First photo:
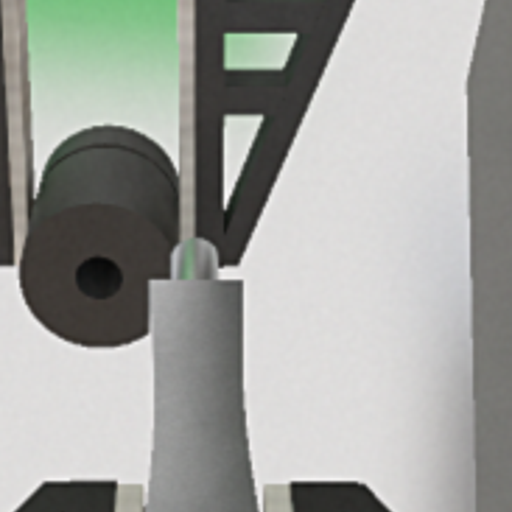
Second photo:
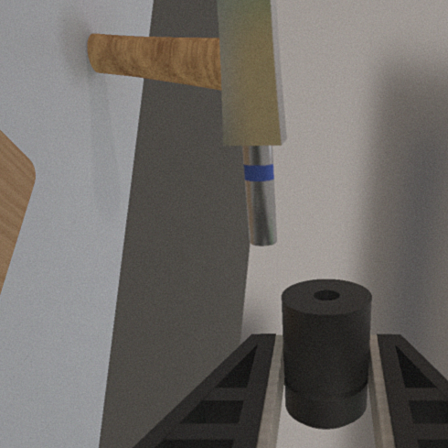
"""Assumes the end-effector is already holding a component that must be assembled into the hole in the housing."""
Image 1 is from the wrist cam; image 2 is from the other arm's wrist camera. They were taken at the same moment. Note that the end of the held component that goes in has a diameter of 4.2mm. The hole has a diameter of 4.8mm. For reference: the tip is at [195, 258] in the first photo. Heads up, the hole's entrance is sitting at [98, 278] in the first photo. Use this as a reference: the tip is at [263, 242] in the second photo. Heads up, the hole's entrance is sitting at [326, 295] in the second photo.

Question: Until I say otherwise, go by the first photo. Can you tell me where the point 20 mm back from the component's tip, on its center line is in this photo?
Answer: [197, 364]

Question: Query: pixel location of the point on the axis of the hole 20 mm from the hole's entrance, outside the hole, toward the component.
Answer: [85, 375]

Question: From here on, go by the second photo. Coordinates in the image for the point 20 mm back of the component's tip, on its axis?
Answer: [254, 98]

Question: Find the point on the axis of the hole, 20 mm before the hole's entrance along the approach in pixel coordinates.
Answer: [327, 179]

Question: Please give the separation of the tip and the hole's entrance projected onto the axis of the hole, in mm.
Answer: 11.9

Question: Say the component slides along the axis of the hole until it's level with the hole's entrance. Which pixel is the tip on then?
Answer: [267, 313]

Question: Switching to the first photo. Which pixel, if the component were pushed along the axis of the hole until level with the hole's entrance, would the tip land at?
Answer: [195, 207]

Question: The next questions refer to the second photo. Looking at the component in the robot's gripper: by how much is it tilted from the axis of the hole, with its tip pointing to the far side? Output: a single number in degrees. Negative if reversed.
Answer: 0.0

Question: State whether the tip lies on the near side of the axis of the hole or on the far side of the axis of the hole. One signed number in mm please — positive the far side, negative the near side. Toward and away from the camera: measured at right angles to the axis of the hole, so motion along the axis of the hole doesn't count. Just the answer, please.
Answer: -6.9

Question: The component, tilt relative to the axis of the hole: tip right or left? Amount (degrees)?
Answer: 0.6 degrees right

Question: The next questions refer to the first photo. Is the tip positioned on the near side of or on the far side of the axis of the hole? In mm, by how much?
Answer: 8.4 mm to the near side

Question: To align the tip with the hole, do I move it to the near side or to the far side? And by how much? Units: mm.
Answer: 8.4 mm to the far side

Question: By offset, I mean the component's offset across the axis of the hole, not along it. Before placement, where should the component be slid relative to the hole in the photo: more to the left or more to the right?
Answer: It should be slid more to the left.

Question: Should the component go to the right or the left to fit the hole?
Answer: It should go to the left.
